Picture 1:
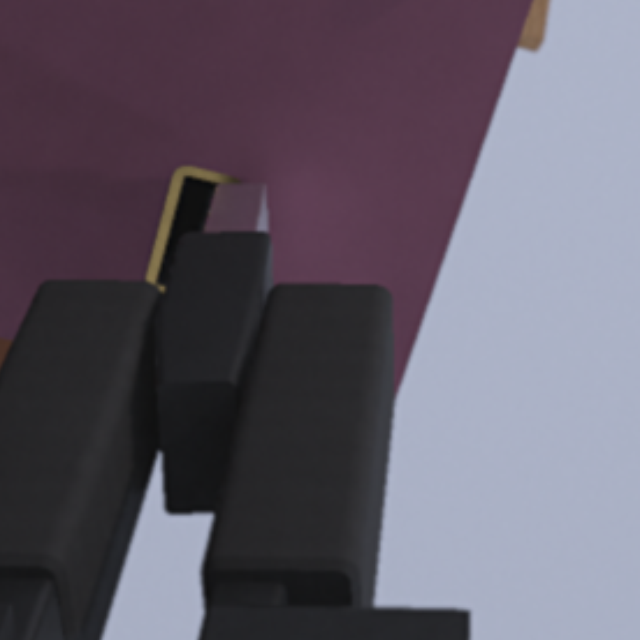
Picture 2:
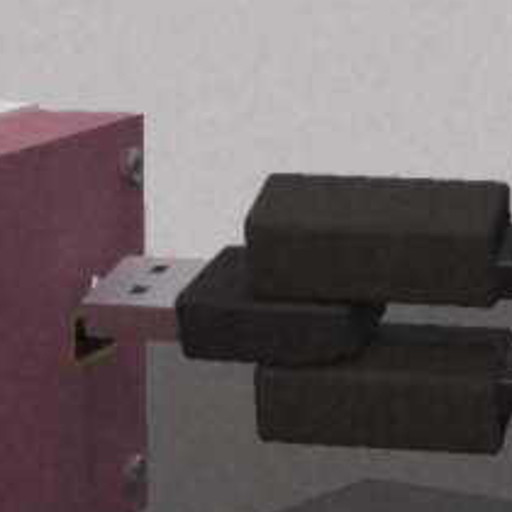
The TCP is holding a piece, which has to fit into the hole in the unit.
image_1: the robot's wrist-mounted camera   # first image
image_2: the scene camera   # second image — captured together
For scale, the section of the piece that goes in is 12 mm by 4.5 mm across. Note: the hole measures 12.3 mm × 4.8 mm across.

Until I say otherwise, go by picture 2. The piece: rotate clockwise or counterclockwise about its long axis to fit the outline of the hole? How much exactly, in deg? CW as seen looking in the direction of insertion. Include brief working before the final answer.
Across its tip, its midline runs from (102, 277) to (109, 313)
Matched to the hole, that would run from (105, 275) to (106, 315)
So it's rolled about 16° counterclockwise
Answer: 16° clockwise
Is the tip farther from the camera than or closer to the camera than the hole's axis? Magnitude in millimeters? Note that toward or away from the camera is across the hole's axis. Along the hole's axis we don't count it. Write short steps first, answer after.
Picture 2: tip at (106, 295), hole at (95, 331)
Picture 1: tip at (243, 243), hole at (194, 236)
Let g be the gap along the axis, d the offset away from picture 2's camera, and s the offset downward in picture 2
s ≈ -4.0 mm
In picture 2 it looks 0.9 mm out along the axis: 0.93 g + 0.36 d = 0.9
In picture 1 it looks -0.6 mm out along the axis: 0.55 g + 0.83 d - 0.13 s = -0.6
Solving: g = 2.0 mm, d = -2.7 mm
Answer: 2.7 mm closer
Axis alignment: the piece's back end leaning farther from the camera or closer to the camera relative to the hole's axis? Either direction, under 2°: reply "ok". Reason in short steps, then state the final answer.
If it were straight, the piece would be seen about 69° from end-on
It's seen about 63° from end-on
Its back end leans 69 - 63 = 6° closer to the camera, so its tip points farther from the camera
Answer: closer
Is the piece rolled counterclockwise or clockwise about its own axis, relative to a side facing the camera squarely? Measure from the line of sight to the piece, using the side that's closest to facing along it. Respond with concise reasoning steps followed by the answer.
Across its tip, its midline runs from (102, 277) to (109, 313)
Square to the camera, that would run from (107, 275) to (104, 315)
So it's rolled about 27° counterclockwise
Answer: counterclockwise
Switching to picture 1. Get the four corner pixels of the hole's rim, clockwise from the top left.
(184, 173), (235, 186), (204, 296), (154, 284)
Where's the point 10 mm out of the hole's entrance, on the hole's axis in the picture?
(174, 299)
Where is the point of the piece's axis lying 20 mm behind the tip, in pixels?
(218, 361)
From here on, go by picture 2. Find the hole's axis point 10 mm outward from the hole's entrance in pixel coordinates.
(180, 335)
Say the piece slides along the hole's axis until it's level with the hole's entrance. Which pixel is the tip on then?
(89, 294)
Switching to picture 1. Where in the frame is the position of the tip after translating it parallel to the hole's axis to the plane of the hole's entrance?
(246, 231)
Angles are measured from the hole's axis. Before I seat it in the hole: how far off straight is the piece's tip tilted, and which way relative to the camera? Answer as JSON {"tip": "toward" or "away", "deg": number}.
{"tip": "away", "deg": 6}
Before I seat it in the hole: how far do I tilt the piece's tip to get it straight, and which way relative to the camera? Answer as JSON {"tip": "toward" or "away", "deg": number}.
{"tip": "toward", "deg": 6}
